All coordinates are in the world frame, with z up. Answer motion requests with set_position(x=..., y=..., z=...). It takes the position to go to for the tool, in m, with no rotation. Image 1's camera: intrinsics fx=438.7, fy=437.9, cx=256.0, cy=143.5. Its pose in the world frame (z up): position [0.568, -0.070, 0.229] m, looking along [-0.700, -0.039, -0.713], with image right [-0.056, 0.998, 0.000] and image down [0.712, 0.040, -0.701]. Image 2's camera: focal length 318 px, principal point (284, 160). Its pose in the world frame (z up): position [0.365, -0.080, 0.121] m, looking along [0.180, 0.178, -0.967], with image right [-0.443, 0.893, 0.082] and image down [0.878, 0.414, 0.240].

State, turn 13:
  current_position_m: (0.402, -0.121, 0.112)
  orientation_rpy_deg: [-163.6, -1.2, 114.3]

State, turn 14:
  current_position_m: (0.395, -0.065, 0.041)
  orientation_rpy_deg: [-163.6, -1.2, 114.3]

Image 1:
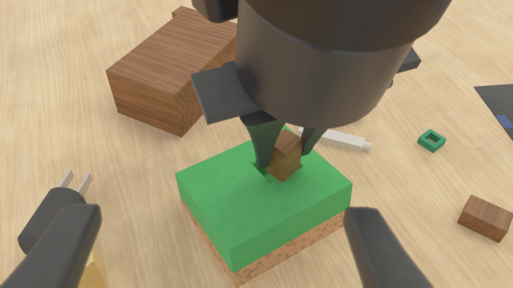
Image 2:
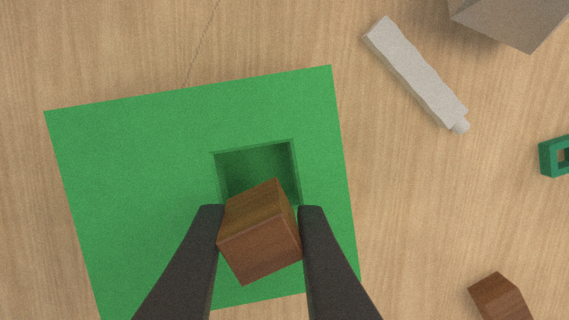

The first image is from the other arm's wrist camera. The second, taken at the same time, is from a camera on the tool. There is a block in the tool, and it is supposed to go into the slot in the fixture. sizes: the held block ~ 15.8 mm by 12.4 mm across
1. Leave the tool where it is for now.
set_position(x=0.395, y=-0.065, z=0.041)

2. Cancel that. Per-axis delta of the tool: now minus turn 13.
(-0.007, 0.056, -0.071)
